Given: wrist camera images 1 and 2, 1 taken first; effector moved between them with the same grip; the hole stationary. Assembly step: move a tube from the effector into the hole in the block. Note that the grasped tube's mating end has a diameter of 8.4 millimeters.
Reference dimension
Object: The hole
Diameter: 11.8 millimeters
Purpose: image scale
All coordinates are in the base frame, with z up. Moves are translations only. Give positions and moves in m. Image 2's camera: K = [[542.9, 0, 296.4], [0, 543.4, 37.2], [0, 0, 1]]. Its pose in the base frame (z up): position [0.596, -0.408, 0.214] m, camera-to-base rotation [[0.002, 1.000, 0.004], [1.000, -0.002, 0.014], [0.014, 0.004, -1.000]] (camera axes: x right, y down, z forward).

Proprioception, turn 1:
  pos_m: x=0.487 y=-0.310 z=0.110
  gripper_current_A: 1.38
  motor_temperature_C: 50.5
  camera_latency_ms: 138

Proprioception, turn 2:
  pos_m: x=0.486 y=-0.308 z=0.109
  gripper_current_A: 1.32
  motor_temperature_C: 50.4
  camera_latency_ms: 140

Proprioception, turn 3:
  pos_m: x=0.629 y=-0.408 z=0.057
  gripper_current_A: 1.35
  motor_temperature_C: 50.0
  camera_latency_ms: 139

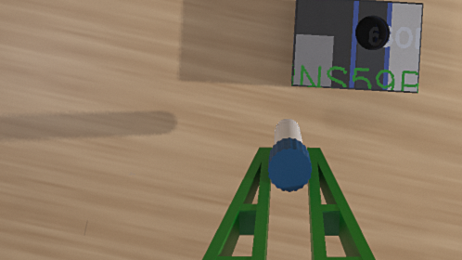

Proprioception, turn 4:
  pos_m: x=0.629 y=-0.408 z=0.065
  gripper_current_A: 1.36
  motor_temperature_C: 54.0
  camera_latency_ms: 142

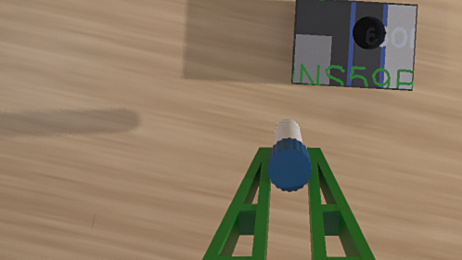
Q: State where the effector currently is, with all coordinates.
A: x=0.629 y=-0.408 z=0.065
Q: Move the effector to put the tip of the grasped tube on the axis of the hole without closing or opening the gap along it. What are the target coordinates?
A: x=0.596 y=-0.379 z=0.065
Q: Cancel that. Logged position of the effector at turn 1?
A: x=0.487 y=-0.310 z=0.110
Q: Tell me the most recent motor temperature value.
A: 54.0 C
